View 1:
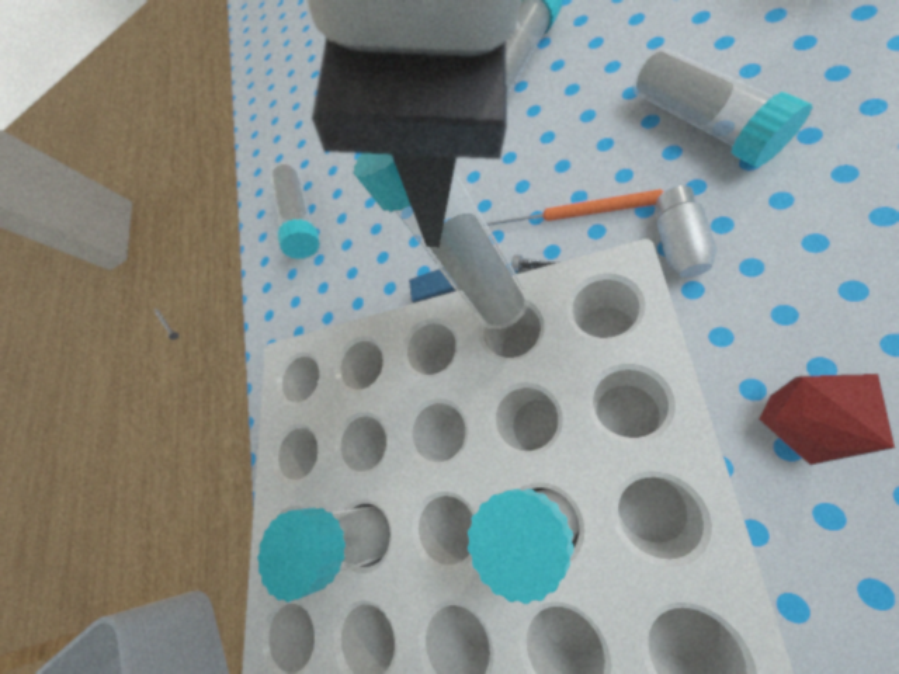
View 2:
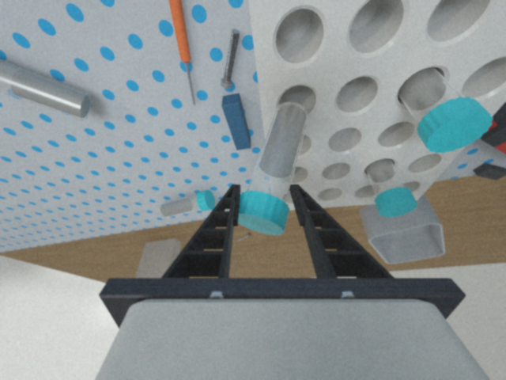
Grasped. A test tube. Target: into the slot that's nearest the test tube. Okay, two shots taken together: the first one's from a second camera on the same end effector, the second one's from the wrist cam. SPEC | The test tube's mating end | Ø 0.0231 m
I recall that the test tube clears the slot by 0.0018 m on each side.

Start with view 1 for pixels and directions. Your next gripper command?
Swing the test tube's back end 9° right and 18° down in the image, pivoting on its tip. Move the test tube 5 mm down in the image. Then guide it straight in.
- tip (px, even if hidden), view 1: (504, 308)
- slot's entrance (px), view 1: (510, 328)
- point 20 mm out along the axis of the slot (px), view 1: (498, 313)
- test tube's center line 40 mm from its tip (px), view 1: (459, 243)
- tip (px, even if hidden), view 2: (292, 114)
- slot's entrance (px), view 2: (297, 105)
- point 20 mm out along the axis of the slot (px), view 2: (301, 123)
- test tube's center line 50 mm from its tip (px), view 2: (272, 176)
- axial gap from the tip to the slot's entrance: 11 mm
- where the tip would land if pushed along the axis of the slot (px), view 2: (290, 104)
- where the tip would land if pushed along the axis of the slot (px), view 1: (510, 317)
